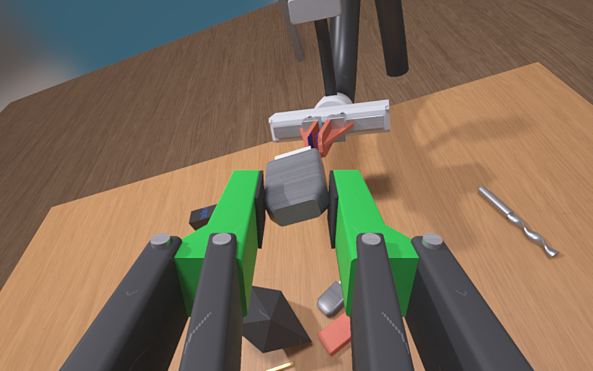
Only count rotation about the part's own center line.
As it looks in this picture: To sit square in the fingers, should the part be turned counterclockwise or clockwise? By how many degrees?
Clockwise, 18°
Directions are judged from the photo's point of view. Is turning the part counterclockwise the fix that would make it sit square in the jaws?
No
